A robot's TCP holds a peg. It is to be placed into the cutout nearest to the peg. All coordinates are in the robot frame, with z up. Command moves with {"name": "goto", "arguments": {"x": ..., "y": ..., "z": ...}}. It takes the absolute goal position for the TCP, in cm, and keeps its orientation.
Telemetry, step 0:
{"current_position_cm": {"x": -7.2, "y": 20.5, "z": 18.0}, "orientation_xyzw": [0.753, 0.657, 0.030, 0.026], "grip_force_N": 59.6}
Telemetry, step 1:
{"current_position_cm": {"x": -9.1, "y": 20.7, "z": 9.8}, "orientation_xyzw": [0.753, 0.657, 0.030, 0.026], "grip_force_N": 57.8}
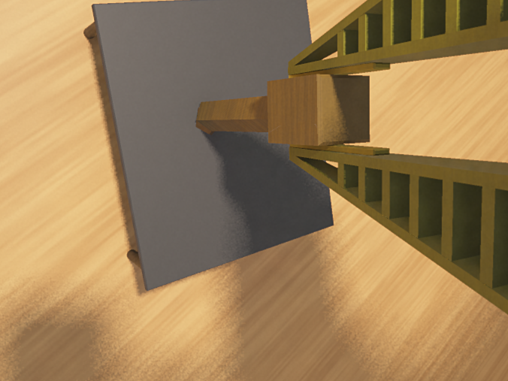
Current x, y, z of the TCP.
{"x": -9.1, "y": 20.7, "z": 9.8}
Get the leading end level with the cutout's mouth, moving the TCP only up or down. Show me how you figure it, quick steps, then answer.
Now at {"x": -9.1, "y": 20.7, "z": 9.8}
Move by {"x": 0.0, "y": 0.0, "z": -0.2}
x: -9.1 + 0.0 = -9.1
y: 20.7 + 0.0 = 20.7
z: 9.8 - 0.2 = 9.6
Answer: {"name": "goto", "arguments": {"x": -9.1, "y": 20.7, "z": 9.6}}
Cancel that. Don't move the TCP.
{"name": "goto", "arguments": {"x": -9.1, "y": 20.7, "z": 9.8}}
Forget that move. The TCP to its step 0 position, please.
{"name": "goto", "arguments": {"x": -7.2, "y": 20.5, "z": 18.0}}
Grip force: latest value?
57.8 N
